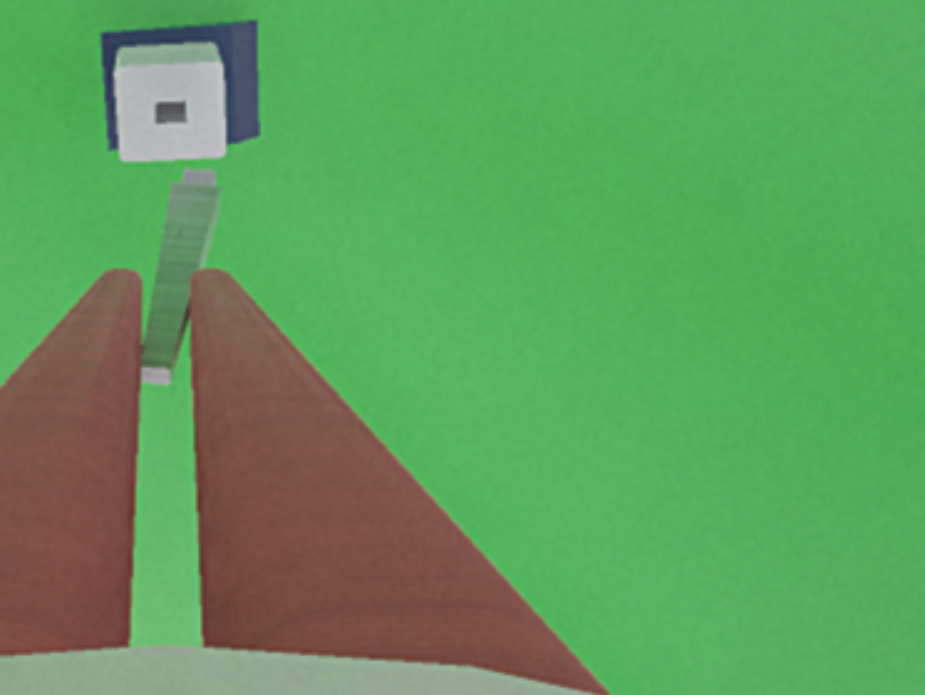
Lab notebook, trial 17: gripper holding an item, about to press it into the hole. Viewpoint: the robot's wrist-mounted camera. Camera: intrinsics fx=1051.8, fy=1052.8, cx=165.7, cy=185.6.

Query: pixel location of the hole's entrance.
[170, 112]
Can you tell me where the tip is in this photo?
[200, 178]
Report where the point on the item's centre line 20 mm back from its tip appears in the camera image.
[181, 260]
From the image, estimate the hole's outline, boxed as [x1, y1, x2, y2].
[154, 100, 187, 124]
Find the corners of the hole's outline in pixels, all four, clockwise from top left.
[154, 102], [186, 100], [187, 122], [155, 124]
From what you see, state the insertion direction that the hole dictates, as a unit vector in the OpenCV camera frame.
[-0.01, -0.30, 0.95]
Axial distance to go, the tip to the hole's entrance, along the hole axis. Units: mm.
Hard to tell when looking along the axis: probably 1 to 17 mm. A side view would help.
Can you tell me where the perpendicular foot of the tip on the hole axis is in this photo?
[171, 124]
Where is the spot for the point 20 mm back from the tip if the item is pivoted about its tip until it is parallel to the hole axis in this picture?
[207, 226]
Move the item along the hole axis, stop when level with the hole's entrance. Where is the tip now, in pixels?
[198, 164]
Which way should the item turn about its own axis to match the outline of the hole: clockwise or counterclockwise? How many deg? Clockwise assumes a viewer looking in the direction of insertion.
3° counterclockwise
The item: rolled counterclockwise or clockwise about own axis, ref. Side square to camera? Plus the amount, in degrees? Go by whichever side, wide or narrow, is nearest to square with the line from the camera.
11° counterclockwise
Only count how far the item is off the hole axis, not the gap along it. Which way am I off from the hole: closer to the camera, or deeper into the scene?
Deeper into the scene.
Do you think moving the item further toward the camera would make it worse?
No
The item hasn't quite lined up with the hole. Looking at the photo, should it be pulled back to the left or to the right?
It should be pulled back to the left.
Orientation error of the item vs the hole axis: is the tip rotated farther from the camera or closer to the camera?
closer
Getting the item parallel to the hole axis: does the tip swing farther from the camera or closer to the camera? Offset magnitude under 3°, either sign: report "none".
farther
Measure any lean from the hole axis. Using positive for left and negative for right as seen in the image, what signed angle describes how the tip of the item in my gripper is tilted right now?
-11°
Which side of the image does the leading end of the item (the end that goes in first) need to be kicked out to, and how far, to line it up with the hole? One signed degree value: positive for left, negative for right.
11°
